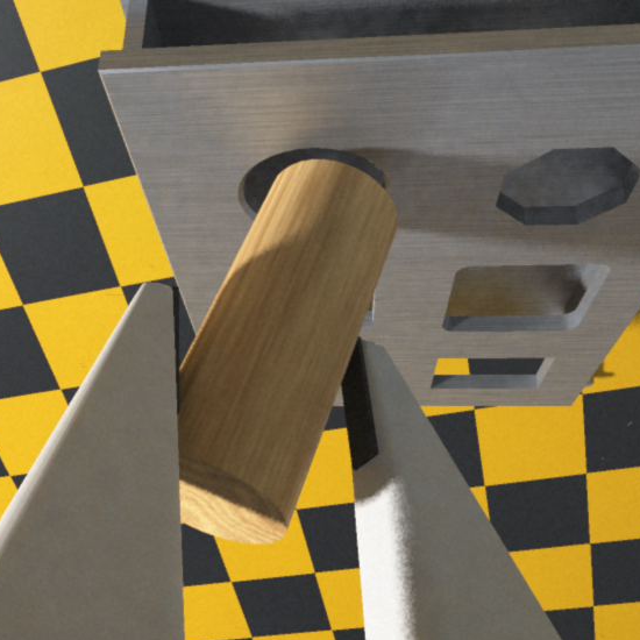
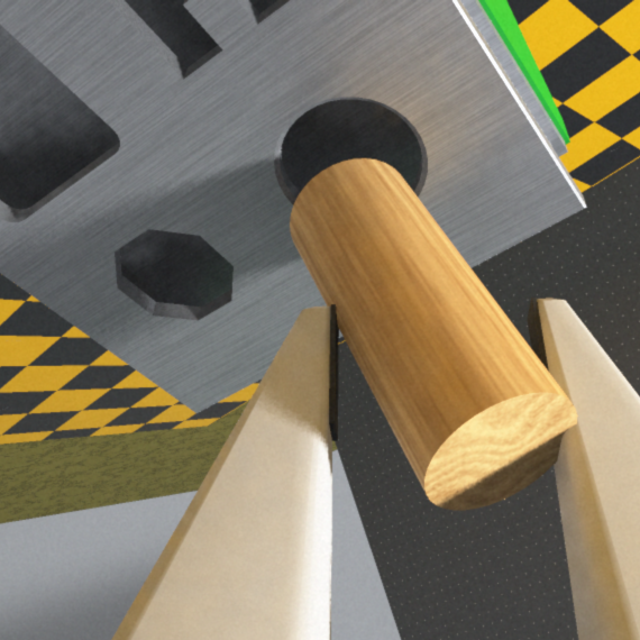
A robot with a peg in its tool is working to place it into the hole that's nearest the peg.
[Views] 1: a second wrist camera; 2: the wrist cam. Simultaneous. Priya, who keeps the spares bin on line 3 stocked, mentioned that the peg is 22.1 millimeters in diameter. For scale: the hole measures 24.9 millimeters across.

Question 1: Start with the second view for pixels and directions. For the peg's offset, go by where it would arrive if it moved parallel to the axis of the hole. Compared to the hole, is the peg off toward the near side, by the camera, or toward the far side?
Toward the far side, 5.5 mm.

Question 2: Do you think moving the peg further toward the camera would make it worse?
No

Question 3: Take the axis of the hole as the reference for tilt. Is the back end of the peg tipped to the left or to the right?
right

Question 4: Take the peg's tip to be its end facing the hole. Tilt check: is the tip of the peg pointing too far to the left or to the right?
left
